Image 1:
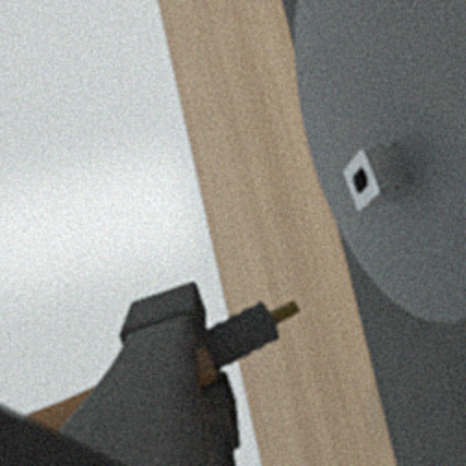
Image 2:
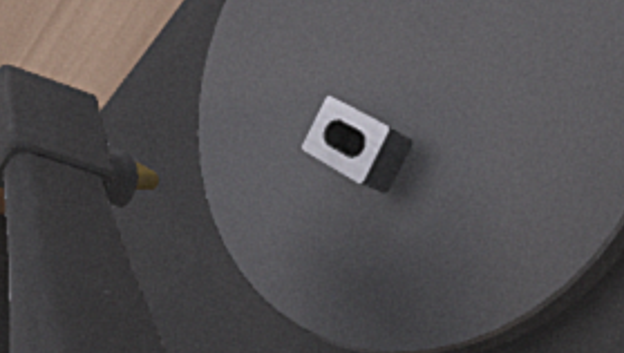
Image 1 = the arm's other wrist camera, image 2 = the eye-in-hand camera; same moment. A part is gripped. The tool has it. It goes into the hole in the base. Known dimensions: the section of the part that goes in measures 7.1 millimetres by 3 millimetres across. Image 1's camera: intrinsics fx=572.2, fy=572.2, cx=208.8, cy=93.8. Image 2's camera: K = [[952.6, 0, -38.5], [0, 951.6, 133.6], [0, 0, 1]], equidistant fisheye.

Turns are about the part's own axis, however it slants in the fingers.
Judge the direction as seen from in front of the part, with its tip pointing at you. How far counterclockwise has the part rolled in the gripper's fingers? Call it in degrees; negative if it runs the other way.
-27

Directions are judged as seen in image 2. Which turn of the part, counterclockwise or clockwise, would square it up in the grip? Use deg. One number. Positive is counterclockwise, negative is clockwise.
-27
